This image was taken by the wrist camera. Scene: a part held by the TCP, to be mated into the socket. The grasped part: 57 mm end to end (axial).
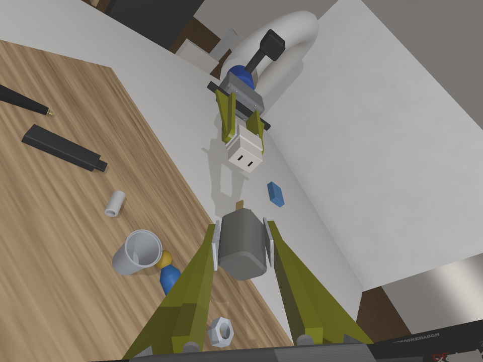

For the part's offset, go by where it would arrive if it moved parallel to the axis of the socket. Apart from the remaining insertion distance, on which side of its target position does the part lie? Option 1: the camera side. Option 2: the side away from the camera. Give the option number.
2
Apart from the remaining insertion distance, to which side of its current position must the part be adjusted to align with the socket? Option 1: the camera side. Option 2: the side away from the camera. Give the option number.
1
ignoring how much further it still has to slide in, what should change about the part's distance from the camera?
make it closer
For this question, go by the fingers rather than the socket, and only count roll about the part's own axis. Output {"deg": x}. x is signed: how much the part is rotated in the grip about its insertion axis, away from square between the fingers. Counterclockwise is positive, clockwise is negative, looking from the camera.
{"deg": 30}
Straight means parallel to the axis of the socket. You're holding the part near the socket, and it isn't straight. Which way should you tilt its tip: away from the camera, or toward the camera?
toward
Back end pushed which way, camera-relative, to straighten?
Away from the camera.
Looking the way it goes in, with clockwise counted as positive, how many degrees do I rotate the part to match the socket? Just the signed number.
-20
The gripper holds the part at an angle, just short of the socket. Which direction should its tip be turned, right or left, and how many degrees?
Left, 3 degrees
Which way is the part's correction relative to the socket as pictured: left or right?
Right
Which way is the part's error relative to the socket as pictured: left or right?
Left
